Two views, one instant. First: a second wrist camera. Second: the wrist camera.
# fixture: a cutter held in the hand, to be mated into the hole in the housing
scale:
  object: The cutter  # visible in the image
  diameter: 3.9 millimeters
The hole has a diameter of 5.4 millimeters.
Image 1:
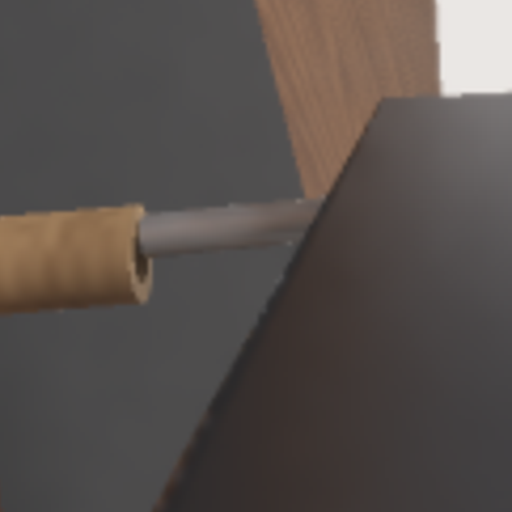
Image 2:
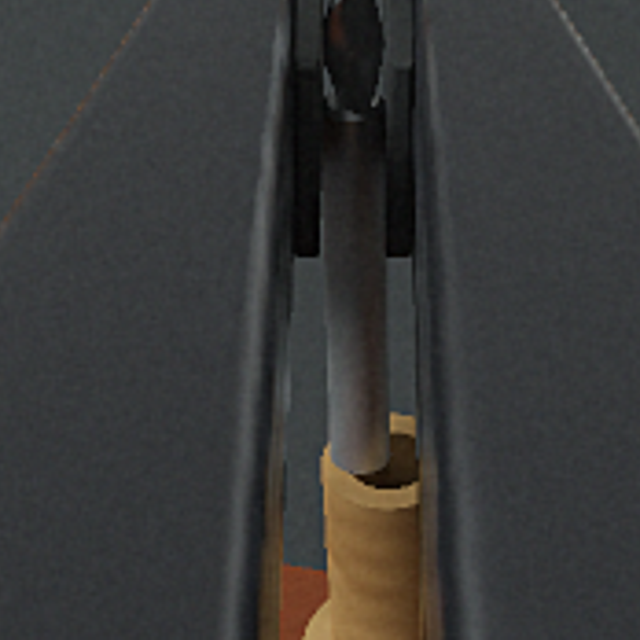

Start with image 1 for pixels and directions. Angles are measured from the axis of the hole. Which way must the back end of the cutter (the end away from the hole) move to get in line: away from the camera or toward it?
Toward it

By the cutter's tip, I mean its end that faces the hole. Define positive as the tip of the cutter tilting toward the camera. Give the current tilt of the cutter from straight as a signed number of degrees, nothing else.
3

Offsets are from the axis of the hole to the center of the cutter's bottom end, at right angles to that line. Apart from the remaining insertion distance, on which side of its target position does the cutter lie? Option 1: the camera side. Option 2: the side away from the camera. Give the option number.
1

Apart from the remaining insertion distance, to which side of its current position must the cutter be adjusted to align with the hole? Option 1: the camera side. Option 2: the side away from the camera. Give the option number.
2

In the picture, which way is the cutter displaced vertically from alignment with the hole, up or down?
Up
